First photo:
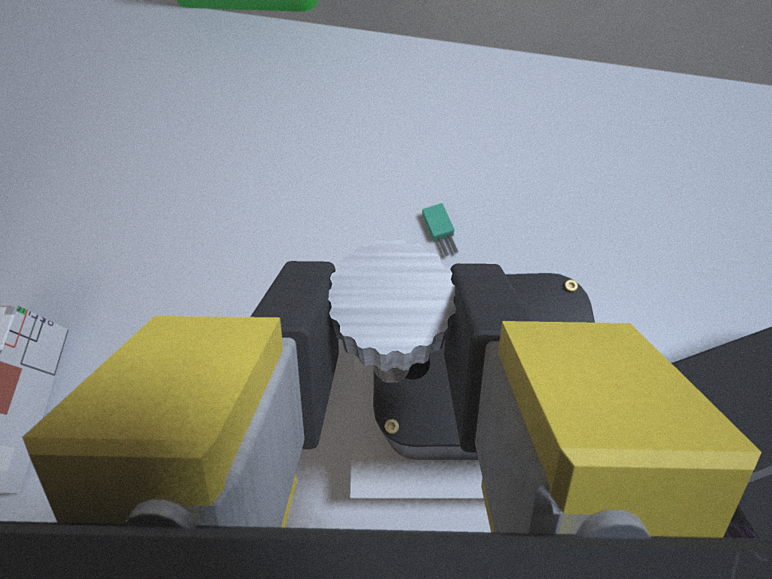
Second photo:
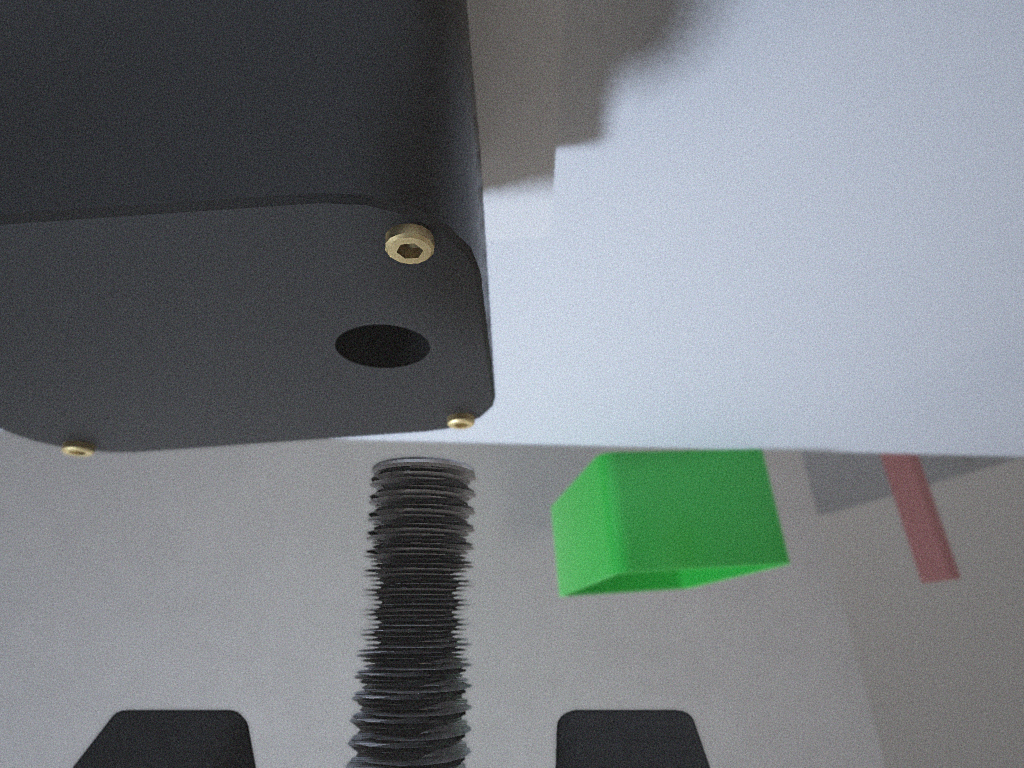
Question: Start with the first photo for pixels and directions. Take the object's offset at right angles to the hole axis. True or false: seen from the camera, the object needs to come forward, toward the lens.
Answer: False
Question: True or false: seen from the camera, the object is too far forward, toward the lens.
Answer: True
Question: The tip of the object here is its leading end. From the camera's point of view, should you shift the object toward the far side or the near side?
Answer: The far side
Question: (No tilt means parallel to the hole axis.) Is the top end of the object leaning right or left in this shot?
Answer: Right.
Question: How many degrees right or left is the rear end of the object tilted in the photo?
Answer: 4.4° right.
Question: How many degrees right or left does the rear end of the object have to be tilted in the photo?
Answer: 4.4° left.
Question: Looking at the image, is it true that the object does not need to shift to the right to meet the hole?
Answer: No
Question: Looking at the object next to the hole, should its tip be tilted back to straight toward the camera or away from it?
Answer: Its tip should be tilted back away from the camera.
